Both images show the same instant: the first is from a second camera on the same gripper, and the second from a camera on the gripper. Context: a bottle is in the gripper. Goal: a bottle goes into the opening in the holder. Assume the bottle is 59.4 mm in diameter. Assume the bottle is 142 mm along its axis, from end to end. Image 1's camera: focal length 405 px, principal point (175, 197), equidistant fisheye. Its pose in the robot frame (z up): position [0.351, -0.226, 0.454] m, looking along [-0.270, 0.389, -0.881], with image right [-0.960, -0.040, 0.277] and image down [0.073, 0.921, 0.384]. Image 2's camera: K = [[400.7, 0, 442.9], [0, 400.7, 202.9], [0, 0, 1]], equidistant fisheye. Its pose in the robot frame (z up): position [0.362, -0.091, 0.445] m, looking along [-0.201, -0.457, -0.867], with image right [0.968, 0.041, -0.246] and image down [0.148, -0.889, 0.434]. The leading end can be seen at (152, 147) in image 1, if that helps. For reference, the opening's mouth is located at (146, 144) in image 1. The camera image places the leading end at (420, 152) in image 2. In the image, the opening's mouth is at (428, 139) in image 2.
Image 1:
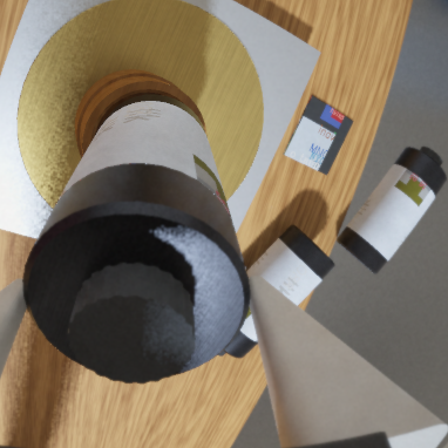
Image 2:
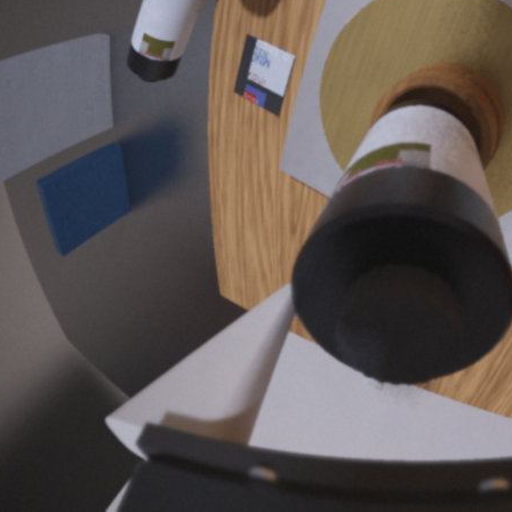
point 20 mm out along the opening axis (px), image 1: (154, 154)
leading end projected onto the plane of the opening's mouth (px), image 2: (428, 143)
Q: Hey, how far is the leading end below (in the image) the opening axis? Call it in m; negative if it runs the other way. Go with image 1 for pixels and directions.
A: -0.0027
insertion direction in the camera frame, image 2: [0.25, -0.43, 0.87]
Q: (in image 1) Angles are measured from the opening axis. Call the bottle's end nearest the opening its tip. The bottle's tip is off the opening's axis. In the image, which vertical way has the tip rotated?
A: Up
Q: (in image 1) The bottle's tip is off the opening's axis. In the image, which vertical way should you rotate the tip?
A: Down
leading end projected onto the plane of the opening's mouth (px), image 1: (146, 140)
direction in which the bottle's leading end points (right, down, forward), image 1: [-0.02, -0.42, 0.91]
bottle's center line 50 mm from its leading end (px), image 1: (148, 184)
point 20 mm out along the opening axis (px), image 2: (417, 150)
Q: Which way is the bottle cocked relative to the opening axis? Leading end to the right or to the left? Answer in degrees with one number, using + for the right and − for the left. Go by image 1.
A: 15
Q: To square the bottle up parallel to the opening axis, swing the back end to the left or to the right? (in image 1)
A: right
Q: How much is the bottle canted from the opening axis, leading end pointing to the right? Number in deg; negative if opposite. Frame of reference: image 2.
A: -15
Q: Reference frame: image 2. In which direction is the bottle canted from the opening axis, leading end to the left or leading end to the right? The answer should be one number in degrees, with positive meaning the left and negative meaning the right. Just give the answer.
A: 15
